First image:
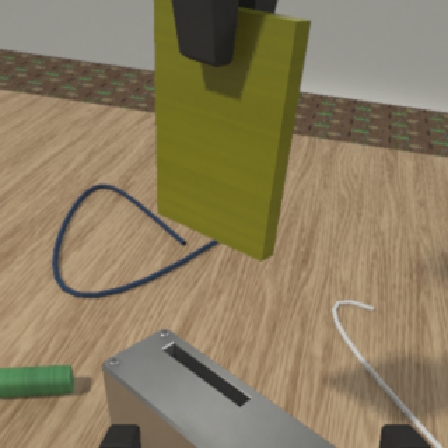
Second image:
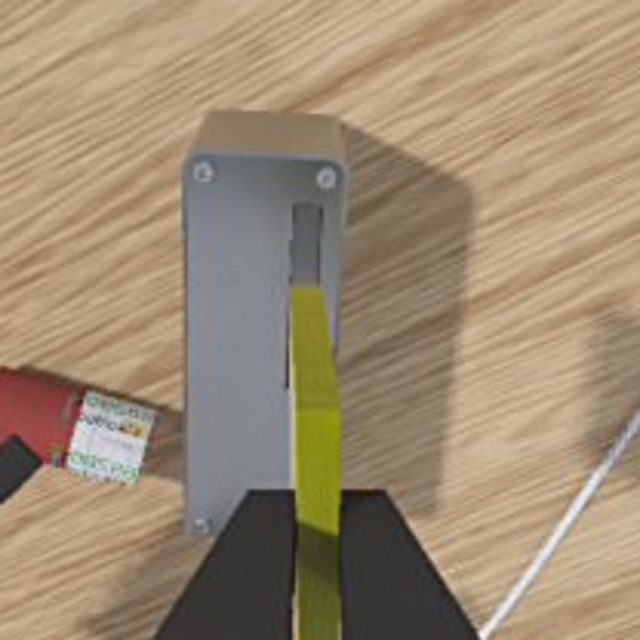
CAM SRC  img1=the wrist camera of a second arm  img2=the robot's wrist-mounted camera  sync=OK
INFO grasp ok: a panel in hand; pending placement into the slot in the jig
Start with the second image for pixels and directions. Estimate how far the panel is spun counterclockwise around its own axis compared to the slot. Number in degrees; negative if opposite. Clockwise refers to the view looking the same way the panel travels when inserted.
3

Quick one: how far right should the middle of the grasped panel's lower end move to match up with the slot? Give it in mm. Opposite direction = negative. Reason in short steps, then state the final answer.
Leading end at (306, 400), slot at (303, 302)
Gap along the axis ≈ 65.6 mm
Pushed straight in, it lands at (308, 296)
Its miss has a component of 5.1 px right
Scale that way ≈ 3.88 px/mm
Offset = 5.1 / 3.88 = 1.3 mm
Final answer: -1.3

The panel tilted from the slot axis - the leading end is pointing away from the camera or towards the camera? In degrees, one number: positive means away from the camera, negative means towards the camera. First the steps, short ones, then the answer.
Leading end at (306, 400)
50 mm back along its center line: (315, 518)
If it were straight, that would be at (303, 524)
The difference has a component of 6.7 px towards the camera
At about 5.28 px/mm, that's 6.7 / 5.28 = 1.3 mm
Its rear end leans asin(1.3 / 50) = 1° that way, so its leading end points away from the camera
Final answer: 1

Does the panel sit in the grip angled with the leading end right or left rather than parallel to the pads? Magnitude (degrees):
Left, 2°

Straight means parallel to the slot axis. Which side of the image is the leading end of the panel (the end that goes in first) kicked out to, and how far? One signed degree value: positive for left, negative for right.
2°

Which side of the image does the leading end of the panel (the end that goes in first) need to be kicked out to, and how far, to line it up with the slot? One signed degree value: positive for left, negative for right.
-2°
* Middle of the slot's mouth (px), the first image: (204, 372)
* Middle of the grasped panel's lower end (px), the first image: (212, 233)
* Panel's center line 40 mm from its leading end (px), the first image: (220, 104)
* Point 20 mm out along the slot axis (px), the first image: (206, 337)
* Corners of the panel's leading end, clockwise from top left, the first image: (157, 213), (169, 209), (273, 255), (261, 262)
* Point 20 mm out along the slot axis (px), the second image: (302, 329)
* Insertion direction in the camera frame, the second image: [0.00, -0.48, 0.88]
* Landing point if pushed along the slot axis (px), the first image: (204, 369)

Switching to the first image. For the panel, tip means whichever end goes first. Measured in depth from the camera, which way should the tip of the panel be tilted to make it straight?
Away from the camera
